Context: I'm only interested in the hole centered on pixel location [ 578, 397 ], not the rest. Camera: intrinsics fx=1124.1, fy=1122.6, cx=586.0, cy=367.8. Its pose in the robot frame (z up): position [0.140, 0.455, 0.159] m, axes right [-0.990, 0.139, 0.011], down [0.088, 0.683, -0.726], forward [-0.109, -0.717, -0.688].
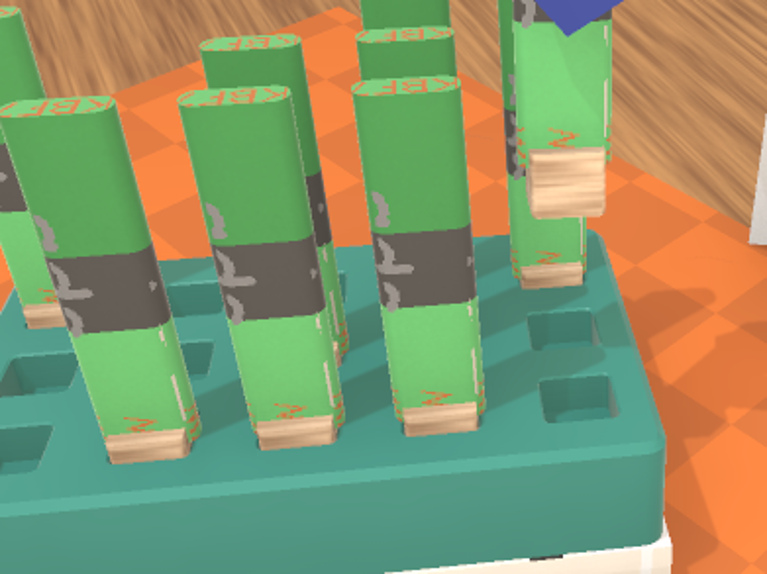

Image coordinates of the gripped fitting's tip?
x=565, y=205

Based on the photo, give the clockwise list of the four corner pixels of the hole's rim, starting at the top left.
x=538, y=379, x=608, y=372, x=620, y=415, x=545, y=422

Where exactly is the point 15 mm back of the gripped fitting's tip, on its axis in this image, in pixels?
x=563, y=111

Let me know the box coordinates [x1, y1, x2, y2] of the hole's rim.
[538, 372, 620, 422]

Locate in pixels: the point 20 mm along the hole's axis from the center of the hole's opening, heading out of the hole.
x=576, y=292

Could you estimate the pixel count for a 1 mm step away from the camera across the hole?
3.7

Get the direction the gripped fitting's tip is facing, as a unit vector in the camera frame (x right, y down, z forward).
[0.00, 0.88, 0.47]

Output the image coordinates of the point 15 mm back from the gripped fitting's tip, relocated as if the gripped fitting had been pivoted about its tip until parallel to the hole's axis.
x=563, y=115

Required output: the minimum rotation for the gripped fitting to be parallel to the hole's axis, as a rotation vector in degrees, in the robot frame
[-7, 1, 0]

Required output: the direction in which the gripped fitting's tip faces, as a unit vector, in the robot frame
[0.02, 0.27, -0.96]

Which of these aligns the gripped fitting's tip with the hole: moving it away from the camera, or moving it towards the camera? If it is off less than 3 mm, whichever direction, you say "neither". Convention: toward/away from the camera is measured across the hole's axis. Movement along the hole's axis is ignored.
towards

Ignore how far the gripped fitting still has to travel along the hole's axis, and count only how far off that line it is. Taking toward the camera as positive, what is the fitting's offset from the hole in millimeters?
-12 mm

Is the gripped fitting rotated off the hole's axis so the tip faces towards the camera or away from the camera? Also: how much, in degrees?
8 deg towards

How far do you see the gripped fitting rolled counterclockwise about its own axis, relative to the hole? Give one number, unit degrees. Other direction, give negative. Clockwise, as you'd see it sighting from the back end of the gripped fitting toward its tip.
-1

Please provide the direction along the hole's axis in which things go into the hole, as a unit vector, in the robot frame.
[0.00, 0.14, -0.99]

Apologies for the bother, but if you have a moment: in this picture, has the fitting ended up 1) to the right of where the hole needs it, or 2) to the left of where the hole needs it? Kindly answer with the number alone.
2

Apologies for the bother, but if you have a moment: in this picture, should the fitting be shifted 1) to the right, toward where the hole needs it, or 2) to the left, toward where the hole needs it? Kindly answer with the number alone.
1
